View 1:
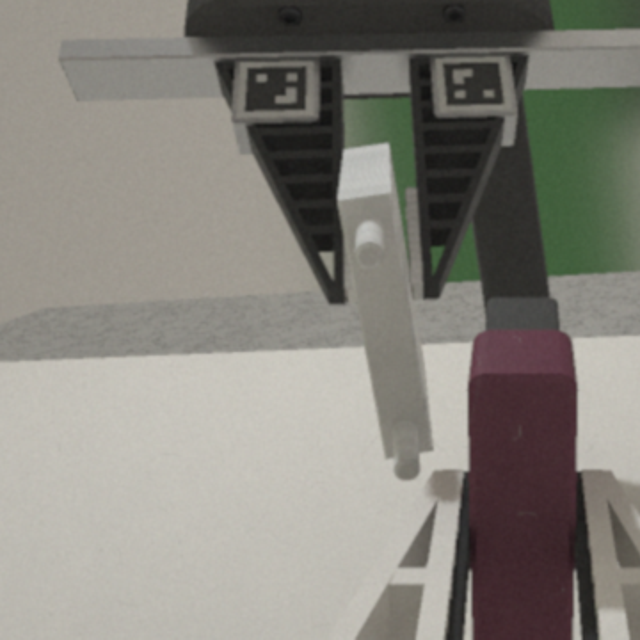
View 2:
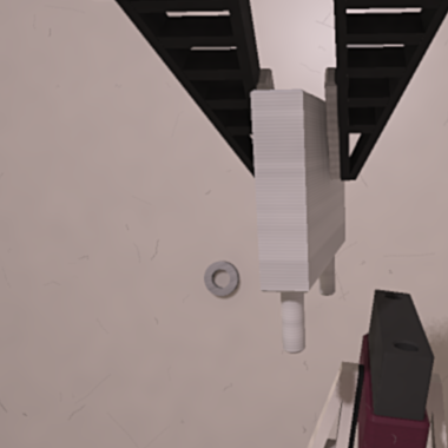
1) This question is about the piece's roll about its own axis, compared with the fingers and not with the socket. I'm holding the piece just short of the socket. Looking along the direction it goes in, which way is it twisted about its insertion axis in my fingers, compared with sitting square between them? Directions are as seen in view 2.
Clockwise
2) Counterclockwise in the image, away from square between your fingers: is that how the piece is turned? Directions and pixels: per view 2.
No
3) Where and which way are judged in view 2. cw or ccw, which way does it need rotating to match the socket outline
ccw
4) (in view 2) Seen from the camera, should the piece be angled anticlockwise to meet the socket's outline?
Yes
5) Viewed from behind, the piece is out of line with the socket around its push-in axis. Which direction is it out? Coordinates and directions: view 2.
Clockwise
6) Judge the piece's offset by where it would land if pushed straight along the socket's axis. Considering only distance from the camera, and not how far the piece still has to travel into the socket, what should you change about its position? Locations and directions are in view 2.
Move it farther from the camera
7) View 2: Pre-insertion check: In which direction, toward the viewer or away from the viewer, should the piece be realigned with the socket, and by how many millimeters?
Away from the viewer, 13 mm
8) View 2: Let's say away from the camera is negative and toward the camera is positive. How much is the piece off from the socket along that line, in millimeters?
+13 mm
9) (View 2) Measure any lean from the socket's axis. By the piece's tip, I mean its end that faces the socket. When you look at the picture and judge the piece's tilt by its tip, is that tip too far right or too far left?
The tip is too far right.
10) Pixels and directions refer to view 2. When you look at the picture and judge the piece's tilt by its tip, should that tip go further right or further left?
The tip should go further left.
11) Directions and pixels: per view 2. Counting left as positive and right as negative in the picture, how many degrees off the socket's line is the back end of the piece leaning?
8°
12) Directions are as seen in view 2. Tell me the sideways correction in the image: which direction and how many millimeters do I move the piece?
Right, 20 mm
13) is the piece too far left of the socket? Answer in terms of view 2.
yes
